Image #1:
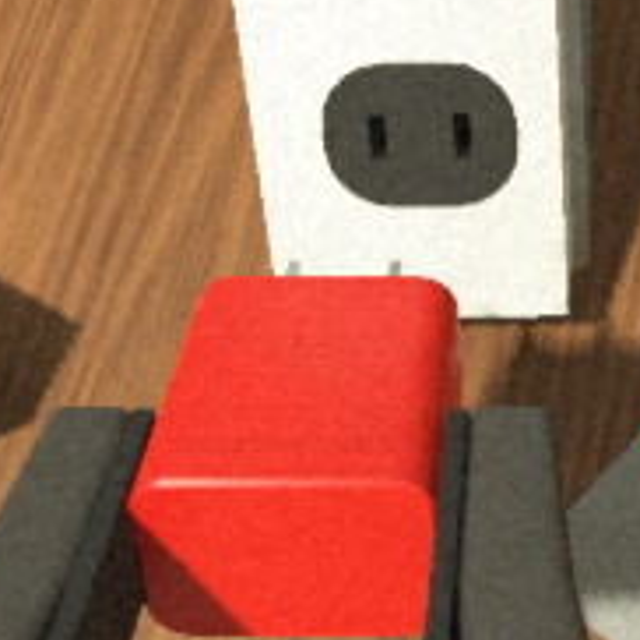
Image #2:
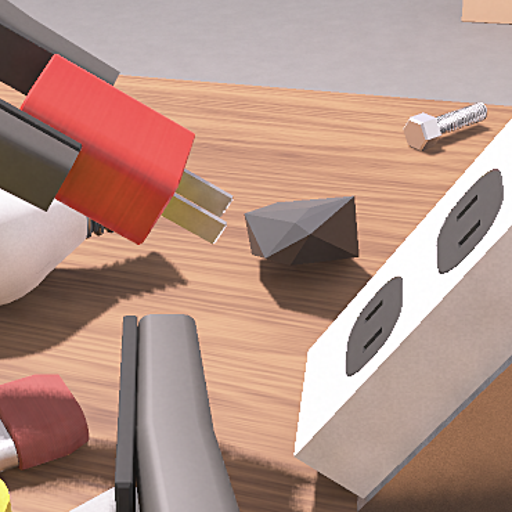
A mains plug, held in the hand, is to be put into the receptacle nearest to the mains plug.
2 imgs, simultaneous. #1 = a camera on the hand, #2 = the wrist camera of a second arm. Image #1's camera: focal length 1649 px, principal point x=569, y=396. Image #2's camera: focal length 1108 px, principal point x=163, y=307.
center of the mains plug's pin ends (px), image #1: x=347, y=280
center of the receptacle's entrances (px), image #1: x=420, y=137
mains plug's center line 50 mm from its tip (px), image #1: x=293, y=535
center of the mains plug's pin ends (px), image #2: x=224, y=220
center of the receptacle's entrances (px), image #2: x=373, y=325
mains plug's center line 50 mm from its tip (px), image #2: x=40, y=116
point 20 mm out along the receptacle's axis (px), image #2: x=305, y=282
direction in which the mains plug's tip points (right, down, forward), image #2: [0.87, 0.47, 0.15]
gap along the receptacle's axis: 44.2 mm
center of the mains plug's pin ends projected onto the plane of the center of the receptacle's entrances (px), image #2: x=374, y=315
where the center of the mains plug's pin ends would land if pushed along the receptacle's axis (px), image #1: x=391, y=135
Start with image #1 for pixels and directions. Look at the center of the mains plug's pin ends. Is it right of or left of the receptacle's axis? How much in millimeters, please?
left, 4.1 mm
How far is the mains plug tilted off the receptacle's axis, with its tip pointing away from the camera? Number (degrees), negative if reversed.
-1.3
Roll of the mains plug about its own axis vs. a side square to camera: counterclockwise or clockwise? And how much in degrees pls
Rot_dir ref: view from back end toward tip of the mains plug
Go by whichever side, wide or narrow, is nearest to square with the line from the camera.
counterclockwise, 14.6°
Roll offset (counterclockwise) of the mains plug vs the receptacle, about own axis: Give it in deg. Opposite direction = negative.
-1.9
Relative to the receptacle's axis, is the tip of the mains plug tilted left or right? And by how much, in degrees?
left, 2.7°
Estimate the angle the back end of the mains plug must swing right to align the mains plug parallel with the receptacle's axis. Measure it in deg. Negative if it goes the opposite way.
-2.7
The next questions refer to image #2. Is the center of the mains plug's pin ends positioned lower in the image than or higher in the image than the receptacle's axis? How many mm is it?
higher, 2.3 mm
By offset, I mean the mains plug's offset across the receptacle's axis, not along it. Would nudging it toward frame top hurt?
Yes
